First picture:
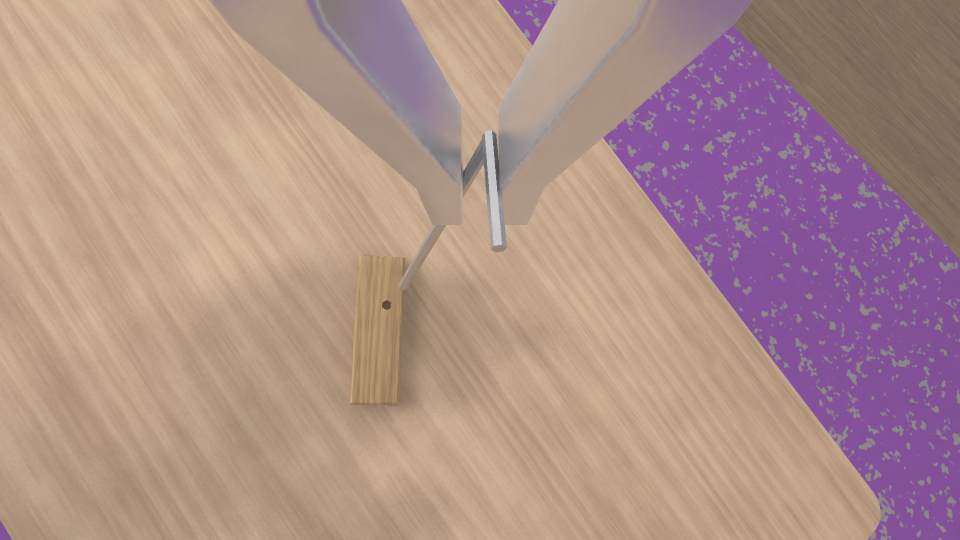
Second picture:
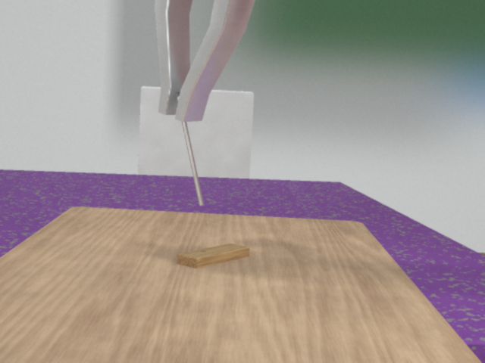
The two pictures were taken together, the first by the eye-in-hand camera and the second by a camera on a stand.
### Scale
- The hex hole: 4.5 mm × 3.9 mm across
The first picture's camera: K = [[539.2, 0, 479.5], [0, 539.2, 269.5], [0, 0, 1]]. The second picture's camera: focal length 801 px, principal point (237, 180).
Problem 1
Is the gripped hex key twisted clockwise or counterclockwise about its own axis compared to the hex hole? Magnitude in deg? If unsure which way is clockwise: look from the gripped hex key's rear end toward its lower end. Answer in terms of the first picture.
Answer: Hard to tell from this view: probably between 5° clockwise and 24° counterclockwise. A closer look or another angle would help.

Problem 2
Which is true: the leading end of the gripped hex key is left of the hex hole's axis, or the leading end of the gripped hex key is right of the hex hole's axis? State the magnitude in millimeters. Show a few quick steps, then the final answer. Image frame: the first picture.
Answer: Lower end at (402, 286), hex hole at (386, 305)
Gap along the axis ≈ 35.0 mm
Pushed straight in, it lands at (395, 305)
Its miss has a component of 8.6 px right
Scale that way ≈ 2.35 px/mm
Offset = 8.6 / 2.35 = 3.7 mm
Final answer: right, 3.7 mm

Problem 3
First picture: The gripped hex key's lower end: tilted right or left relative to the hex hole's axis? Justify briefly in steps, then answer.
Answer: Lower end at (402, 286)
50 mm back along its center line: (444, 216)
If it were straight, that would be at (419, 246)
The difference has a component of 25.7 px right
At about 3.46 px/mm, that's 25.7 / 3.46 = 7.4 mm
Its rear end leans asin(7.4 / 50) = 9° that way, so its lower end points left
Final answer: left

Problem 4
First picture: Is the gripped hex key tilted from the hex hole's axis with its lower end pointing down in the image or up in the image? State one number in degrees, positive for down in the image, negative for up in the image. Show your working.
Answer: Lower end at (402, 286)
50 mm back along its center line: (444, 216)
If it were straight, that would be at (419, 246)
The difference has a component of 34.1 px up in the image
At about 3.29 px/mm, that's 34.1 / 3.29 = 10.4 mm
Its rear end leans asin(10.4 / 50) = 12° that way, so its lower end points down in the image
Final answer: 12
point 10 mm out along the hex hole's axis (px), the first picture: (388, 300)
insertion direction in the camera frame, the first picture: [-0.23, 0.26, 0.94]
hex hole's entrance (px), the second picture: (203, 251)
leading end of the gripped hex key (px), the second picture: (201, 205)
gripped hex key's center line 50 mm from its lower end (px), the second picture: (188, 140)
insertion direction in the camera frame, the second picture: [-0.05, 0.99, 0.12]
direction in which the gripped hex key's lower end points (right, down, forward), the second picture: [0.19, 0.96, 0.19]
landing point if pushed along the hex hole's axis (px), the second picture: (199, 250)
